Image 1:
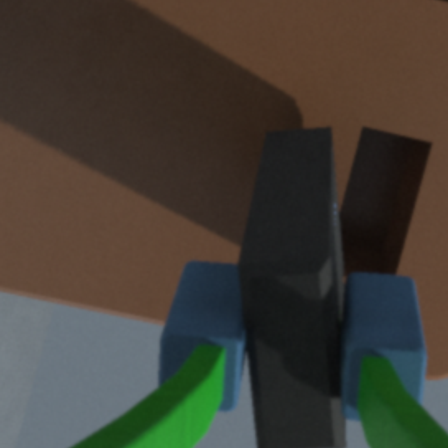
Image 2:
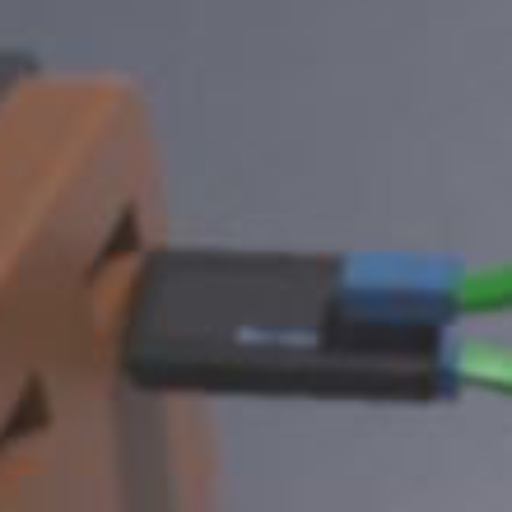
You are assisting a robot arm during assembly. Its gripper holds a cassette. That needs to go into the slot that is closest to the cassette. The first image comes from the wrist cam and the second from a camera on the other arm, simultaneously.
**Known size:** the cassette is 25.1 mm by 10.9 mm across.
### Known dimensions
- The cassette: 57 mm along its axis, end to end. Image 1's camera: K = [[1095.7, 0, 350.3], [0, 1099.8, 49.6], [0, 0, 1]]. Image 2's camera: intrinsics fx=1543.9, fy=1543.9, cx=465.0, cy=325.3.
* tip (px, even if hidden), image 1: (305, 197)
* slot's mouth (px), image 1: (377, 207)
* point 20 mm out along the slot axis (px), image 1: (390, 248)
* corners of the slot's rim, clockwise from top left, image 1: (362, 125), (432, 142), (392, 287), (323, 272)
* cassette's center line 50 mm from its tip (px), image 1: (294, 336)
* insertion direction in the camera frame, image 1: [-0.08, -0.17, 0.98]
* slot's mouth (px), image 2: (115, 264)
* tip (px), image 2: (137, 318)
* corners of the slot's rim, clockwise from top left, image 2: (131, 195), (143, 251), (99, 336), (84, 279)
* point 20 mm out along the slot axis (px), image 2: (222, 267)
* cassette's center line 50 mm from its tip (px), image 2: (404, 329)
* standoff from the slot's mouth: 1.4 mm
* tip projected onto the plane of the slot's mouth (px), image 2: (129, 318)
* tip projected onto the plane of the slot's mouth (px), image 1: (305, 195)
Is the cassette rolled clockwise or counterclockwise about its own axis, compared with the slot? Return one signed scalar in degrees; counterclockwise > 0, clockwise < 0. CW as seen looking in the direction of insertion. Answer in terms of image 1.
19
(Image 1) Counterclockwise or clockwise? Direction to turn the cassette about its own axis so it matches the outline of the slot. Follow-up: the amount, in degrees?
clockwise, 19°
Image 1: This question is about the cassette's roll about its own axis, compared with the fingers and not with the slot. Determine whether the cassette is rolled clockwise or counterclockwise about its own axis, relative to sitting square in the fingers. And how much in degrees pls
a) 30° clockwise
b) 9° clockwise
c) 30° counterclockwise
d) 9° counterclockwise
d
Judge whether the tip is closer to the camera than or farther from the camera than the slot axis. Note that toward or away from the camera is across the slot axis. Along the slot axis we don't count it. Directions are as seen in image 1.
closer
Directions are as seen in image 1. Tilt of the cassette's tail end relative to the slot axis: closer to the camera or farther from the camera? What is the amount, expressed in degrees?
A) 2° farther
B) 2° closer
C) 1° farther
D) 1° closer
A
